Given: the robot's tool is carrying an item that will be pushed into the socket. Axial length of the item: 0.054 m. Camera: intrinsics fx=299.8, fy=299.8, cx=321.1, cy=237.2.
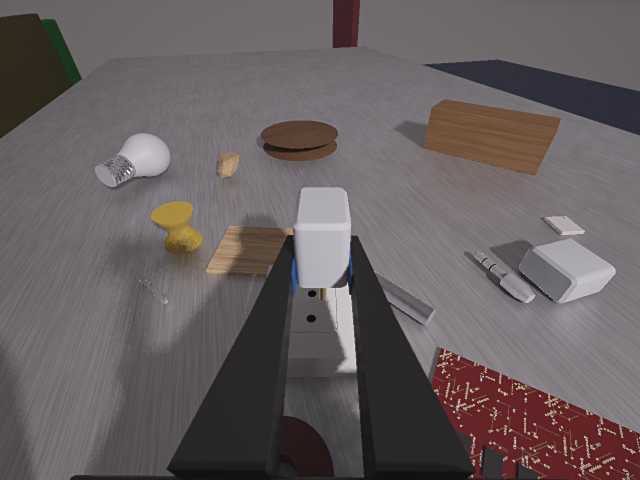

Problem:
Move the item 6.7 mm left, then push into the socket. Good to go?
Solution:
No. Tilt the item's top 4° closer to the camera, pivoting on its lower end. Then make that move, and guide it straight in.
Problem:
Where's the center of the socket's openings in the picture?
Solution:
(311, 305)
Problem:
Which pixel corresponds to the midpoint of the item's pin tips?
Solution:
(322, 286)
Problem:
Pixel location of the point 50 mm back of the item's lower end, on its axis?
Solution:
(322, 211)
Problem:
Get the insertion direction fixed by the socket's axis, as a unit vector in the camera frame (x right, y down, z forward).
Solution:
[0.00, 0.77, 0.63]
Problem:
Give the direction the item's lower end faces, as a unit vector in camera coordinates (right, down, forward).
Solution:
[0.01, 0.81, 0.58]
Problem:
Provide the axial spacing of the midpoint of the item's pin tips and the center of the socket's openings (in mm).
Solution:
17.9 mm
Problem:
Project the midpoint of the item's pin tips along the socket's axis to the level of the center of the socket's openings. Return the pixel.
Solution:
(322, 305)
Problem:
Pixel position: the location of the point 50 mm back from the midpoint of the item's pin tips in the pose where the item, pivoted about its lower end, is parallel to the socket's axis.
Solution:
(322, 214)
